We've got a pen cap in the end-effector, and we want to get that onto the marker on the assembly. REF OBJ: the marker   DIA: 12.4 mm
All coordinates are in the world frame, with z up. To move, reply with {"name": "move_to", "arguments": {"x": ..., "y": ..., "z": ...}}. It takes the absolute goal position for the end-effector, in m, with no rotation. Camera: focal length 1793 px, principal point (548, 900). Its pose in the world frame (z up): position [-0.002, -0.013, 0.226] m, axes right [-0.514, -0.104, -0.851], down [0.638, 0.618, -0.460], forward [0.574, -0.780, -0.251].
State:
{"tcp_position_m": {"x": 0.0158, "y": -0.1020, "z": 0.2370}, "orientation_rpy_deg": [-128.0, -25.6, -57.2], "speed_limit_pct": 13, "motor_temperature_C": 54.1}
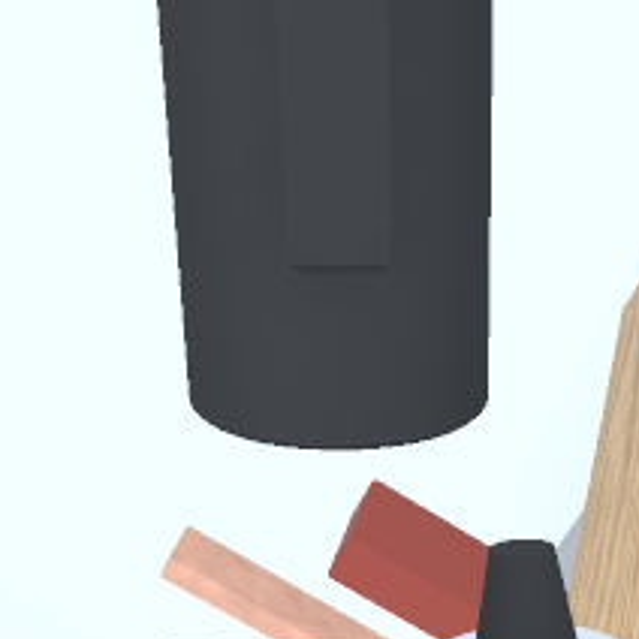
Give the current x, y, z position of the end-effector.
{"x": 0.0158, "y": -0.1020, "z": 0.2370}
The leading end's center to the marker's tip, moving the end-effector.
{"name": "move_to", "arguments": {"x": 0.0187, "y": -0.1039, "z": 0.2244}}
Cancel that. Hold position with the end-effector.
{"name": "move_to", "arguments": {"x": 0.0158, "y": -0.1020, "z": 0.2370}}
